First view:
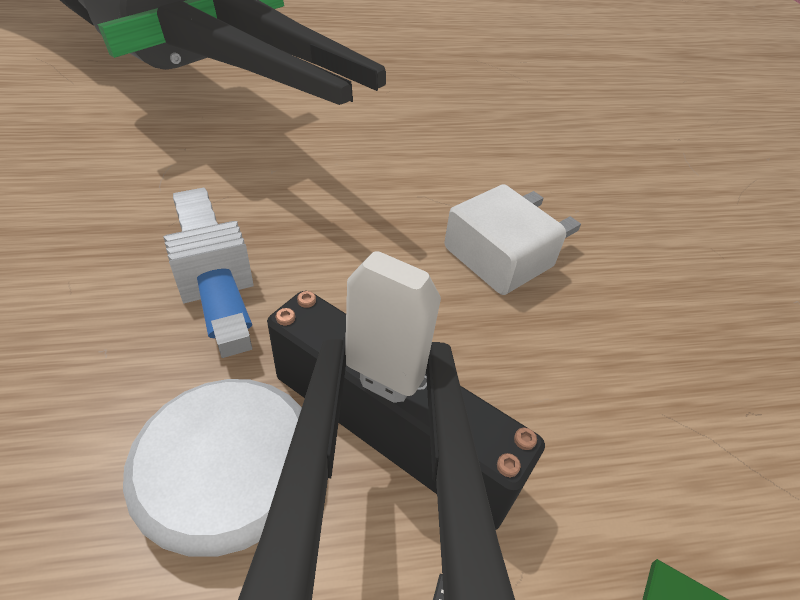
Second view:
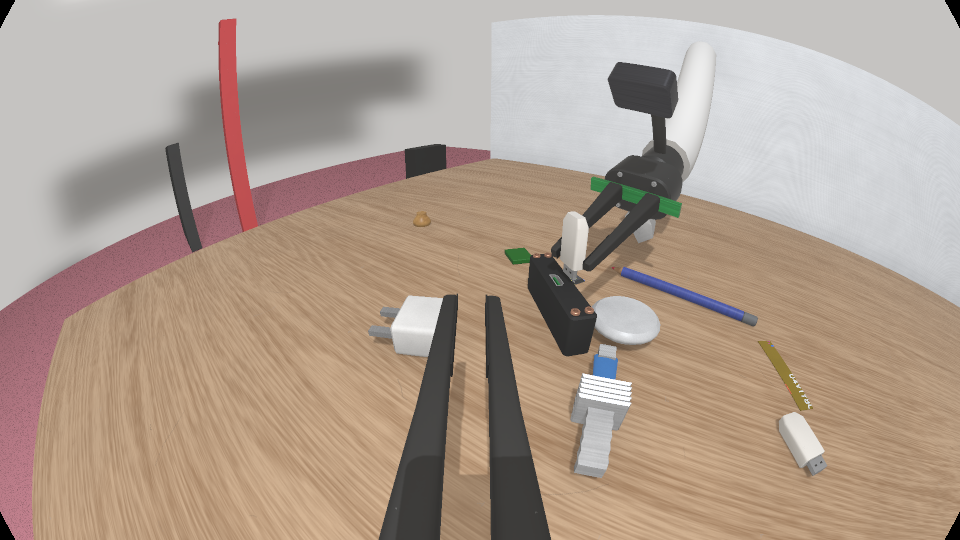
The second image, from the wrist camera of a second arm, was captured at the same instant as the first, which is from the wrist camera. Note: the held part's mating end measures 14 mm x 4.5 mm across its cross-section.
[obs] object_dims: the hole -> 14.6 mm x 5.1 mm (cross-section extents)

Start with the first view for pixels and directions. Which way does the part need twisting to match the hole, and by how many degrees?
Clockwise, 7.6°
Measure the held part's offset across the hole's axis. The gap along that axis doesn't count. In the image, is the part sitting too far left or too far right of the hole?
Left
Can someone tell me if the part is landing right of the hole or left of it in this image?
It's landing left of it.
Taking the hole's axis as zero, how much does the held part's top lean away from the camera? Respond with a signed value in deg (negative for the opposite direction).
1.6
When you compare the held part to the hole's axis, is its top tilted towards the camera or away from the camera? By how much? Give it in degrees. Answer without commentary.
away, 1.6 degrees
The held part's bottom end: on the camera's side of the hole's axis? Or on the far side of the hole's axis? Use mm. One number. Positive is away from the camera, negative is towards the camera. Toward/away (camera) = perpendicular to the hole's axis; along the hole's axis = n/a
-8.2
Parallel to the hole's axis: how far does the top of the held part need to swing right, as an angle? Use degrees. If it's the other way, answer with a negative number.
-1.1
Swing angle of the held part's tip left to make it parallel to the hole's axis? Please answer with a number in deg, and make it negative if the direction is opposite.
-1.1
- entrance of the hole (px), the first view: (403, 372)
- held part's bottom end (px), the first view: (382, 389)
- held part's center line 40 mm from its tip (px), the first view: (394, 286)
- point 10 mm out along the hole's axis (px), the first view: (405, 351)
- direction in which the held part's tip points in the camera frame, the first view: [-0.09, 0.69, 0.72]
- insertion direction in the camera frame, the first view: [-0.07, 0.67, 0.74]
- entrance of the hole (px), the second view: (556, 279)
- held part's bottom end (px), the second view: (570, 275)
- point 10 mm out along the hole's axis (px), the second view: (558, 267)
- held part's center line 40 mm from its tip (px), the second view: (575, 222)
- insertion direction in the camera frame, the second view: [-0.01, 0.88, 0.47]
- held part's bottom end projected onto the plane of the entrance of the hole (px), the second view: (569, 279)
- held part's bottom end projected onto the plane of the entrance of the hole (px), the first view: (381, 394)
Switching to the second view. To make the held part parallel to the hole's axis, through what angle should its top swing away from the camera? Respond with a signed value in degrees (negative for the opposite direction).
0.8
